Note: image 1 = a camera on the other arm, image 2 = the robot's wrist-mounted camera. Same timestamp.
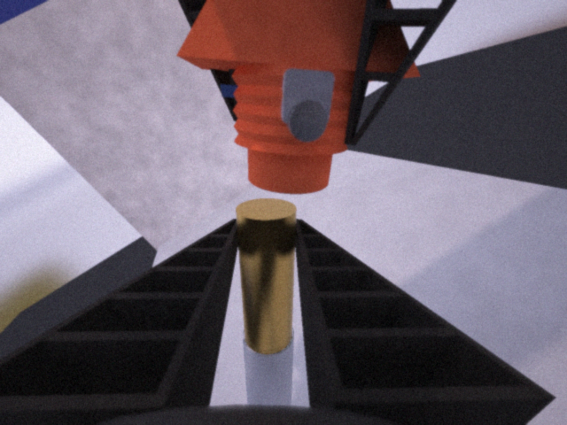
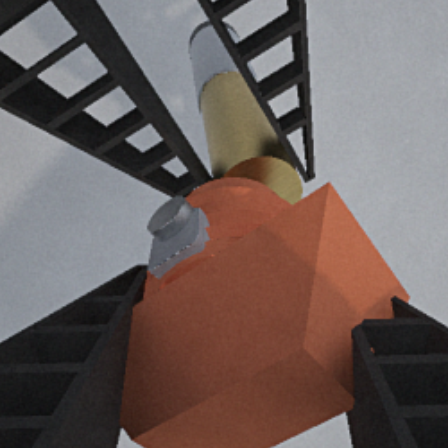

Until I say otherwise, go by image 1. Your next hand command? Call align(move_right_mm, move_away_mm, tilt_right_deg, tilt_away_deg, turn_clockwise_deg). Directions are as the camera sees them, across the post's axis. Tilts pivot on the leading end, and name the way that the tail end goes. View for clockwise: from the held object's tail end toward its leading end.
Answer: align(-8.1, 3.2, -3, 5, 0)
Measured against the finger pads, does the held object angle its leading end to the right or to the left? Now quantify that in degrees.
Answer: 3.5° right
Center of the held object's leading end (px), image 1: x=288, y=179
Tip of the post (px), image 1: x=266, y=207
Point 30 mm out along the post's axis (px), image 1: x=265, y=124
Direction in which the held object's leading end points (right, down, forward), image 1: [-0.06, 0.89, 0.45]
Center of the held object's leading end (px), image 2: x=233, y=228
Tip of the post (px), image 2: x=259, y=196
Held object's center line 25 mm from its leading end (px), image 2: x=237, y=296
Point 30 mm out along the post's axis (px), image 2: x=282, y=269
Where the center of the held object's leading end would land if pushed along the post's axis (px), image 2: x=227, y=202
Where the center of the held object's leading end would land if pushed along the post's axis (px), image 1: x=287, y=210
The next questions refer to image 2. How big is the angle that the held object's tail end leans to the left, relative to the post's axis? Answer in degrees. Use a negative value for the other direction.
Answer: 3.9
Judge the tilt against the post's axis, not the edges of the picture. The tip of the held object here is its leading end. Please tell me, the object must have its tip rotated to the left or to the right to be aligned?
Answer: To the left.
